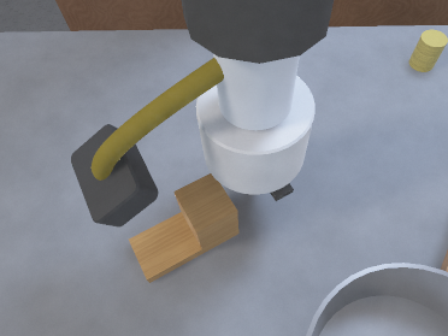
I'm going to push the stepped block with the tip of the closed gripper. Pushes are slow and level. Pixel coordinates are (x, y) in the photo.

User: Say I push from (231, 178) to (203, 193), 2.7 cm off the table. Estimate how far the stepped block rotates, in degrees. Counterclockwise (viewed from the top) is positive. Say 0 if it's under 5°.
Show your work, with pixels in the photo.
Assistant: In the photo, it goes mostly left.
The center of mass is at (198, 221).
The push's line passes above the center of mass.
Pushing left, above the center of mass, turns it counterclockwise.
Answer: 9
